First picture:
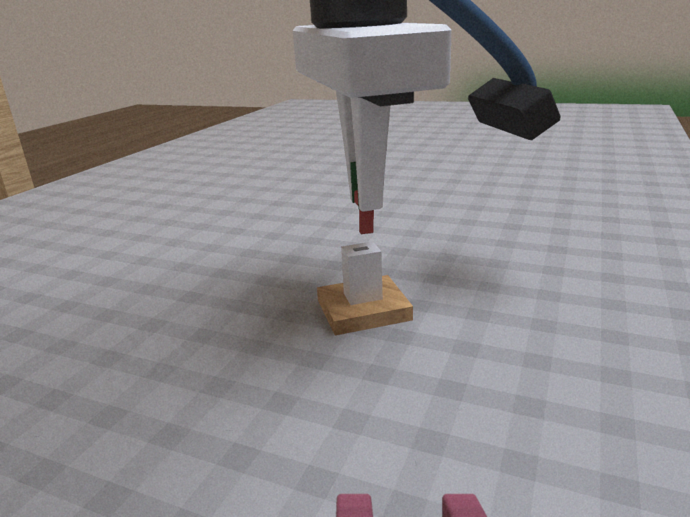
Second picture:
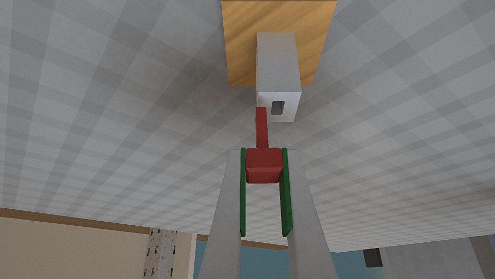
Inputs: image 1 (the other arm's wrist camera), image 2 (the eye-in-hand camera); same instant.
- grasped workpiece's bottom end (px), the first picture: [366, 233]
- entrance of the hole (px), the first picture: [360, 248]
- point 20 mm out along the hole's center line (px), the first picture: [359, 219]
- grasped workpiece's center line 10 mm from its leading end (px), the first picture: [366, 218]
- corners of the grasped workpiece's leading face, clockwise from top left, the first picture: [359, 232], [371, 231], [373, 233], [361, 234]
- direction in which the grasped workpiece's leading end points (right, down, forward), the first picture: [0.02, 0.90, 0.43]
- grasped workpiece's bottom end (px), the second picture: [260, 112]
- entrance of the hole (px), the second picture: [277, 108]
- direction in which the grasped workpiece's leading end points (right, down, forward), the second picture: [-0.01, -0.86, 0.52]
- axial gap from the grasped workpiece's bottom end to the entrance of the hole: 6.9 mm
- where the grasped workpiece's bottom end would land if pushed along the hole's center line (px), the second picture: [260, 98]
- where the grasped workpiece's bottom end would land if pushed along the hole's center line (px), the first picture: [366, 242]

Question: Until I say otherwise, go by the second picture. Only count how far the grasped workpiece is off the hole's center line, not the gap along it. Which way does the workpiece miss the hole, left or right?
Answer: left

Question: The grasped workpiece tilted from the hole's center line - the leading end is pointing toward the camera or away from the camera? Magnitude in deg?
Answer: away, 1.7°

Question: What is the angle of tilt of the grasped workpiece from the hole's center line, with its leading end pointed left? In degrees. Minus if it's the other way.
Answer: 1.0

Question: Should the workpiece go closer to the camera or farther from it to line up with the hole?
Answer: Farther

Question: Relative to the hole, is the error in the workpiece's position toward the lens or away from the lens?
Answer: Toward the lens
